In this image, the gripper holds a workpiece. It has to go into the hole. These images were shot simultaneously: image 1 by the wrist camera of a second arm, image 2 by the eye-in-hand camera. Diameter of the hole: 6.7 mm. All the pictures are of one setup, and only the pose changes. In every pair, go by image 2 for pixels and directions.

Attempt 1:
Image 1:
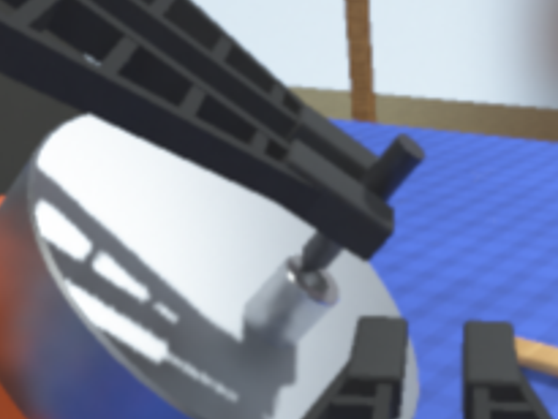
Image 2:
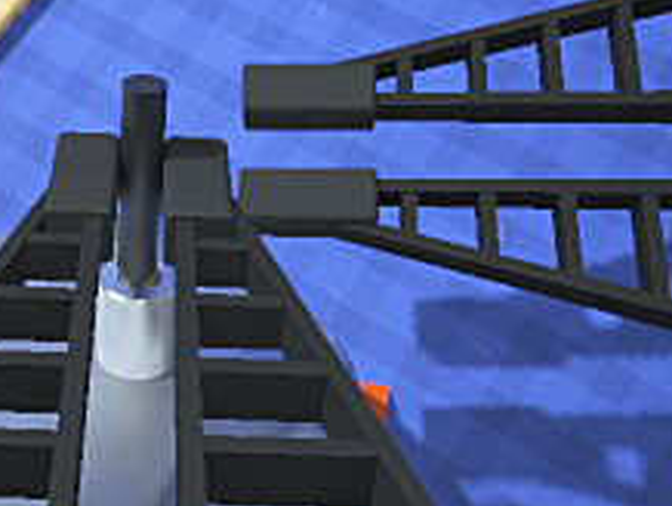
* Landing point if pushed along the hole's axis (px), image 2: (136, 285)
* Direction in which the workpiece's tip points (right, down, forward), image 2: [-0.05, 0.88, 0.47]

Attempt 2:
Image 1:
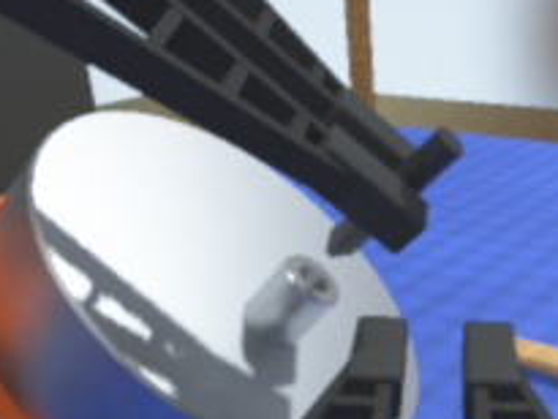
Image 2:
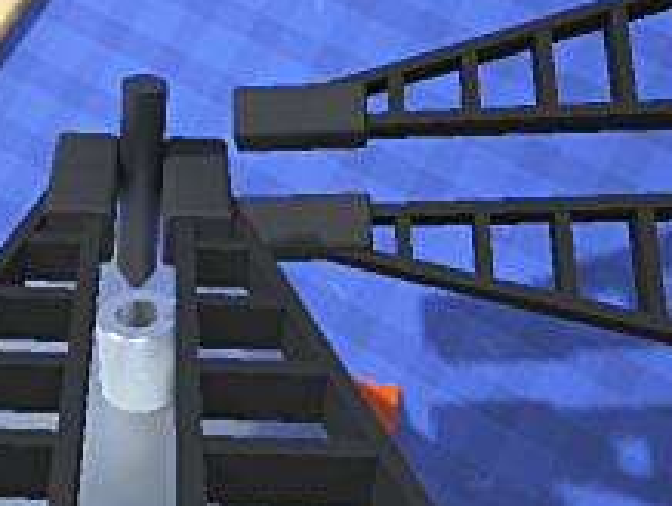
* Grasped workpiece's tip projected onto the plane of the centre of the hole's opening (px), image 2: (138, 318)
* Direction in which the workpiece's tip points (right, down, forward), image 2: [-0.05, 0.88, 0.47]

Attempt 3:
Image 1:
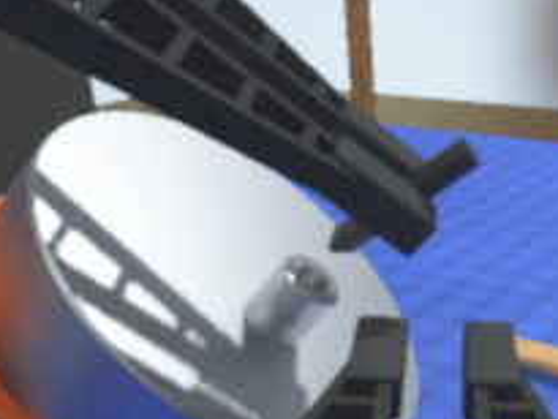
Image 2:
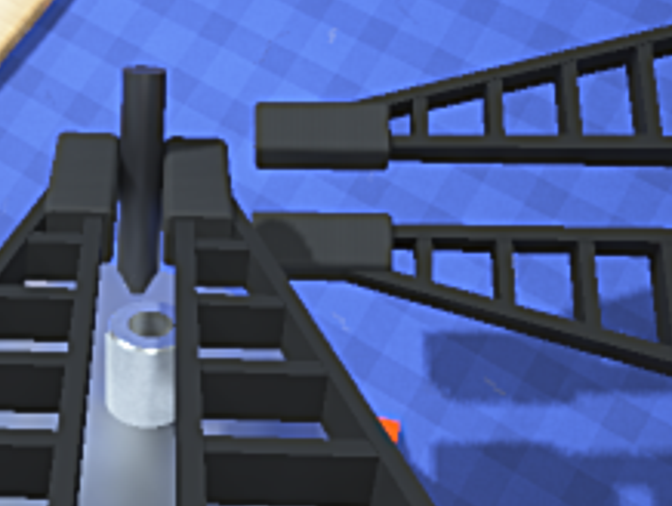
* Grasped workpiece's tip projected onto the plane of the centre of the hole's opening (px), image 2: (136, 327)
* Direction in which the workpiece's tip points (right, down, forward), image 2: [-0.04, 0.96, 0.28]

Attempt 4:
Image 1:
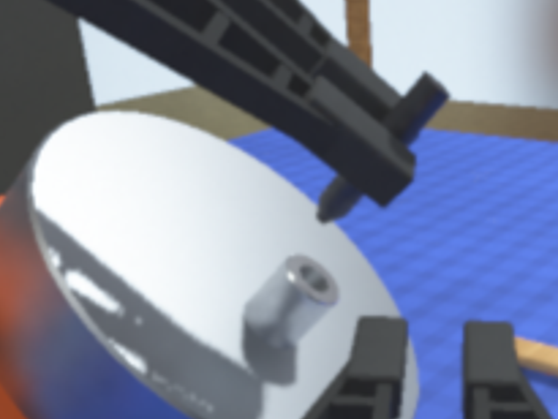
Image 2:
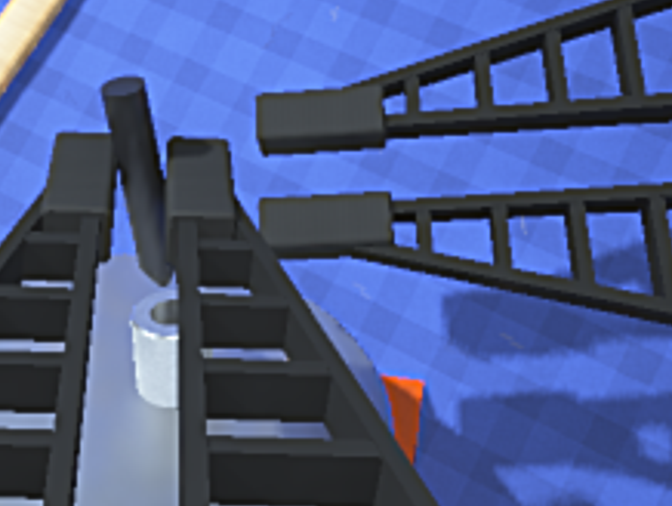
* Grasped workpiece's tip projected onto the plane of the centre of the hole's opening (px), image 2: (167, 339)
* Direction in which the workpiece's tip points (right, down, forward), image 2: [0.16, 0.86, 0.48]
